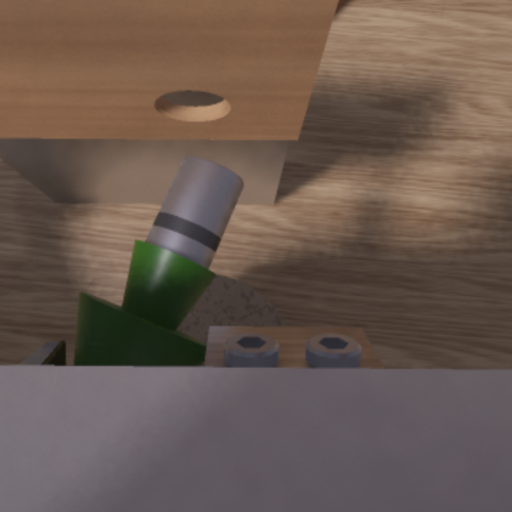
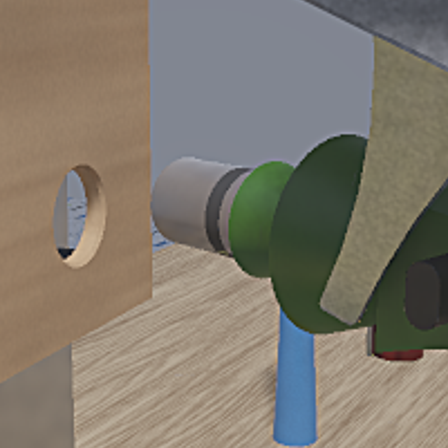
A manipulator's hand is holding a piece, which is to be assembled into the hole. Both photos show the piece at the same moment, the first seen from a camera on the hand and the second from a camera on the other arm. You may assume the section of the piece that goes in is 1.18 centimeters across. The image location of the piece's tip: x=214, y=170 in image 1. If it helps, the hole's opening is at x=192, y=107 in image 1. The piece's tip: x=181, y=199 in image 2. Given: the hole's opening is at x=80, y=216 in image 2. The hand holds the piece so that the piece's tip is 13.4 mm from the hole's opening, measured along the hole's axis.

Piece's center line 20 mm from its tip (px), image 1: x=168, y=275
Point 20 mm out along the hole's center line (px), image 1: x=189, y=210
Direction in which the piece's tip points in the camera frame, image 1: [0.38, -0.89, 0.24]
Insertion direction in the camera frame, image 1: [0.01, -0.96, 0.27]
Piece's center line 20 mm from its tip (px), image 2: x=289, y=224
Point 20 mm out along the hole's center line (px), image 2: x=212, y=228
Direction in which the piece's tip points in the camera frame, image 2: [-0.69, -0.17, 0.71]
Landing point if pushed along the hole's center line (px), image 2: x=96, y=192
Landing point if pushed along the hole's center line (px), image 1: x=215, y=101

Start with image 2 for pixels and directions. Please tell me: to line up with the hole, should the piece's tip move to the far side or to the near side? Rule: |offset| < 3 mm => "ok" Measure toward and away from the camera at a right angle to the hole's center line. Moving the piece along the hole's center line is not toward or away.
Near side

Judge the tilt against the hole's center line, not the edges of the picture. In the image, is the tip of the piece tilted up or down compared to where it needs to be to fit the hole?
up

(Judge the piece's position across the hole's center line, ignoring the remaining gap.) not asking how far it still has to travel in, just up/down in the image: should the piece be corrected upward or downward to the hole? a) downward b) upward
a

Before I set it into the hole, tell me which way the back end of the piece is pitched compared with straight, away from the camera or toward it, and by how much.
Toward the camera by 21°

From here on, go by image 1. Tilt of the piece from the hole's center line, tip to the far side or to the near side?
Near side

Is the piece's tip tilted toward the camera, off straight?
Yes.
